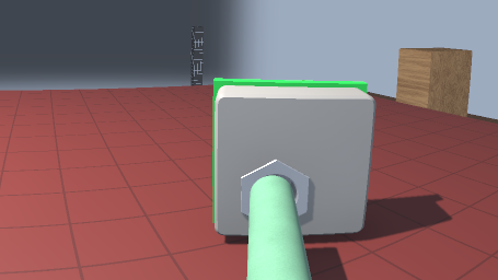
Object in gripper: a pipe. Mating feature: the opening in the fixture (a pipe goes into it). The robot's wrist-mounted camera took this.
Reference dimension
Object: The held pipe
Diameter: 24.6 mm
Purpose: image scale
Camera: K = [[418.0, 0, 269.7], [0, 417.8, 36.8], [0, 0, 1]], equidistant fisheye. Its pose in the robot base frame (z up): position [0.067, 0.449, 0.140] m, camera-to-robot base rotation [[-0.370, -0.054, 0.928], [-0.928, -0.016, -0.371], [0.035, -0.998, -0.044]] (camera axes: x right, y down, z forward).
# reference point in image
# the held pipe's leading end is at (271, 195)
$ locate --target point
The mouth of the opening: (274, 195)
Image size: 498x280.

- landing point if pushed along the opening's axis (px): (270, 187)

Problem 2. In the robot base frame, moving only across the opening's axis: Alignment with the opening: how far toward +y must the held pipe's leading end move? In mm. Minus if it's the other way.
-2.7

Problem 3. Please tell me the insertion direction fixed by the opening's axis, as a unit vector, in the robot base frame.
[0.95, -0.30, 0.00]

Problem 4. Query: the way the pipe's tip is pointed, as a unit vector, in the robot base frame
[0.94, -0.34, 0.01]

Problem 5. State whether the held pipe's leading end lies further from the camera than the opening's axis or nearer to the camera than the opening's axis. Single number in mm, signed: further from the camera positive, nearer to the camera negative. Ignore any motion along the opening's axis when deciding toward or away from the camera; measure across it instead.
-5.6
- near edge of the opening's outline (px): (271, 175)
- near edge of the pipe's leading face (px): (268, 175)

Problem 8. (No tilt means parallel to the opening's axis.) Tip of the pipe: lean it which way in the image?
Left

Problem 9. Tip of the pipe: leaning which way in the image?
Right
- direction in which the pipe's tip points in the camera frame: [-0.03, -0.05, 1.00]
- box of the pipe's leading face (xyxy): [250, 175, 293, 214]
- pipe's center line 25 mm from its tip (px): (273, 215)

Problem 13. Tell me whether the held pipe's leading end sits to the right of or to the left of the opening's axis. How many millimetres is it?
1.7 mm left

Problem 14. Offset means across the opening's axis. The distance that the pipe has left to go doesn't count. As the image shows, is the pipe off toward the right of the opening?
No
